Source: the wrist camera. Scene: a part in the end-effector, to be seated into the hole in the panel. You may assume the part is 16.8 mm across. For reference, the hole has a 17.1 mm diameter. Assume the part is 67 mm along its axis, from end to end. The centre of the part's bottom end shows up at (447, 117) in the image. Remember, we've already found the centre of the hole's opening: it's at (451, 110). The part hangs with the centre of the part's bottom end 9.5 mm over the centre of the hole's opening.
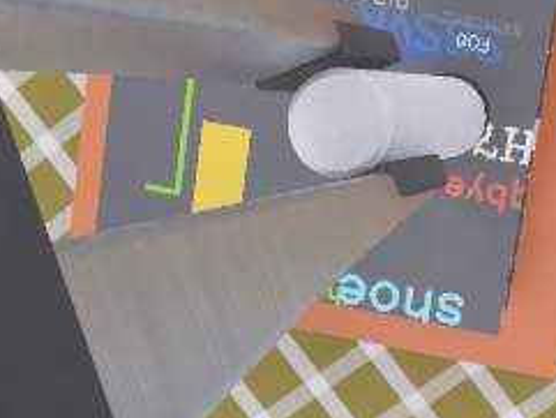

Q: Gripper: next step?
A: Swing the part's rear end 5° right and 8° toward the bottom of the picture, pivoting on its tip. Move the part 0.0008 m left. Then guide it straight in.
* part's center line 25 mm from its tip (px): (415, 118)
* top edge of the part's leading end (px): (448, 82)
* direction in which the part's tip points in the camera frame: [0.18, 0.00, 0.98]
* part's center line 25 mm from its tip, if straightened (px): (426, 137)
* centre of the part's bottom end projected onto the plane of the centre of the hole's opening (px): (454, 110)
